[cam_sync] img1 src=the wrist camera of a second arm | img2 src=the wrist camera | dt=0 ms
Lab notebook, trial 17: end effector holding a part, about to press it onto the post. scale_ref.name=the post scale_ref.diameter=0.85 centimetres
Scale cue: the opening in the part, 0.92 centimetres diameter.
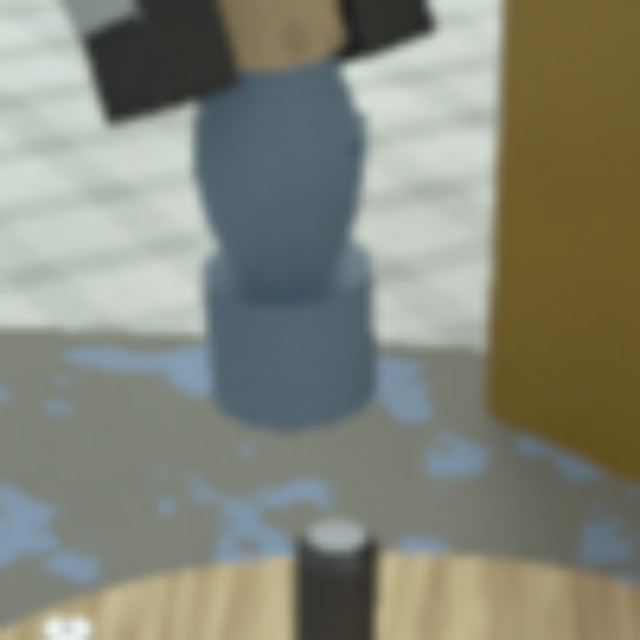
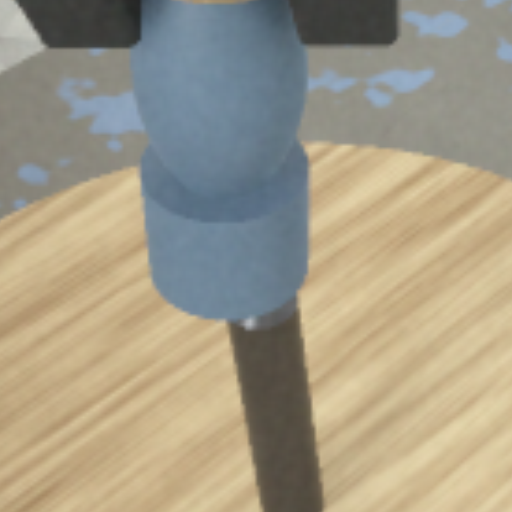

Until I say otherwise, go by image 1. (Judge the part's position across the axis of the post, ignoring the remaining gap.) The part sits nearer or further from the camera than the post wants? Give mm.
Further, 7.0 mm.
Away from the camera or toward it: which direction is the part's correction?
Toward the camera.
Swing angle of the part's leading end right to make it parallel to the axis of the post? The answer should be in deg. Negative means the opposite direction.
-4
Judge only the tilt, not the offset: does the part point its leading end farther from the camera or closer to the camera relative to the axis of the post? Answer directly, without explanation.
farther
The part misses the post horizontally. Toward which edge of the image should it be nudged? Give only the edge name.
right
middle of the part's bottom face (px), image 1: (295, 388)
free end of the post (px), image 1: (336, 536)
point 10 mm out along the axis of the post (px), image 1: (338, 445)
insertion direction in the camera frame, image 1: [0.03, 0.91, 0.41]
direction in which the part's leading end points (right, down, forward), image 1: [0.11, 0.89, 0.45]
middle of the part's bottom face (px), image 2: (229, 265)
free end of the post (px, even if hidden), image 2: (259, 293)
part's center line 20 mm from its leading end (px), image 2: (222, 114)
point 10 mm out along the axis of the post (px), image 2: (249, 229)
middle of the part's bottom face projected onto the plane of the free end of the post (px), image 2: (243, 345)
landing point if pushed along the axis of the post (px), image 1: (294, 498)
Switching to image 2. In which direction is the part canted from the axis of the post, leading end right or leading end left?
left
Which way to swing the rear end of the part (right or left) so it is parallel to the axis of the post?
left
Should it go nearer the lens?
No
